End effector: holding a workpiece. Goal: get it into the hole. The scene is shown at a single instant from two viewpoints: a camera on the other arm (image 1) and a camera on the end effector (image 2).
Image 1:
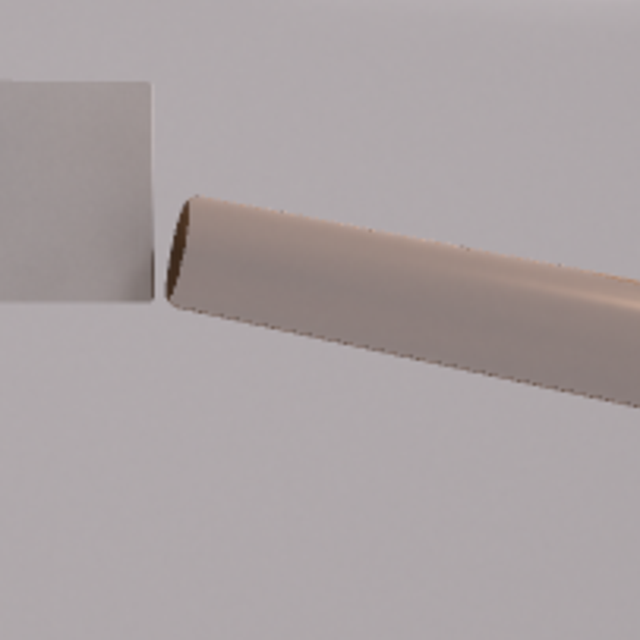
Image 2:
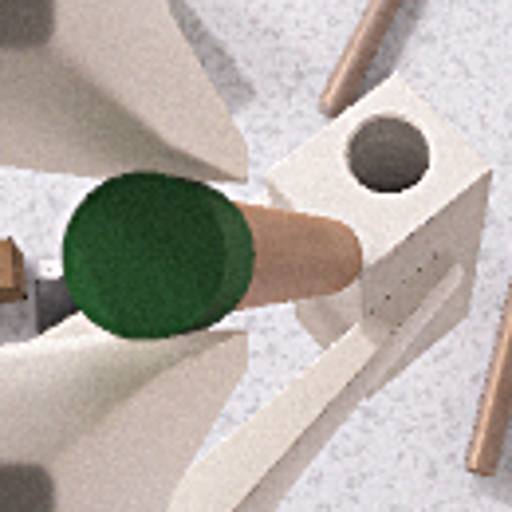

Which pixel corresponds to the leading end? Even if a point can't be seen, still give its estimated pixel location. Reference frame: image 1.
(178, 249)
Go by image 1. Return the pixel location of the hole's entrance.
(132, 182)
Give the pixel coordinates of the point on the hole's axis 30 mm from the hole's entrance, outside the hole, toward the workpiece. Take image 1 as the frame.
(334, 182)
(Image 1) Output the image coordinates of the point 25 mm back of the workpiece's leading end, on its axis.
(382, 291)
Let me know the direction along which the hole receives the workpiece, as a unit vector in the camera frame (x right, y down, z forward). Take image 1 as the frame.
[-1.00, 0.00, -0.09]
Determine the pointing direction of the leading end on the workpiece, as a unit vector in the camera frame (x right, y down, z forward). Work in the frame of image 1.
[-0.96, -0.19, 0.22]
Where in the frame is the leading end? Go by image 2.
(324, 256)
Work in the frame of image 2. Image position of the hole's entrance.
(389, 153)
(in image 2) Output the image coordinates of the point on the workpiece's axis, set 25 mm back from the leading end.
(300, 256)
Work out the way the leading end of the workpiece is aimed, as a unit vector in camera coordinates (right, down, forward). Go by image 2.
[0.13, 0.00, 0.99]
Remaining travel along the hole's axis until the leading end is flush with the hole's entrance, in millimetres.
2.5 mm
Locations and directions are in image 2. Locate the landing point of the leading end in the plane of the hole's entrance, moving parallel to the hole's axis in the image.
(325, 260)
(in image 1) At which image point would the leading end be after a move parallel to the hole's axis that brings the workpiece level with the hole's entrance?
(158, 250)
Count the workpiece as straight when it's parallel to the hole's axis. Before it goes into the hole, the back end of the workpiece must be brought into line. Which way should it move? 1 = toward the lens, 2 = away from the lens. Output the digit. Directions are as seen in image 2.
2
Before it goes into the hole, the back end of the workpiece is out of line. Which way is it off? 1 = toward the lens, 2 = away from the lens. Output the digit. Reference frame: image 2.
1
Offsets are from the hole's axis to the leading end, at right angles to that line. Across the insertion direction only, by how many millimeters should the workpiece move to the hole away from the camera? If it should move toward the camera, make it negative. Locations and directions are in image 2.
+20.8 mm
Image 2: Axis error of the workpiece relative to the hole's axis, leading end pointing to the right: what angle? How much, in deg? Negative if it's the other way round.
8
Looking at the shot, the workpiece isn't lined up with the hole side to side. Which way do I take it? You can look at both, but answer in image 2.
Right
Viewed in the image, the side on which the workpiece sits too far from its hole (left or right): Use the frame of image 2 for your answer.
Left
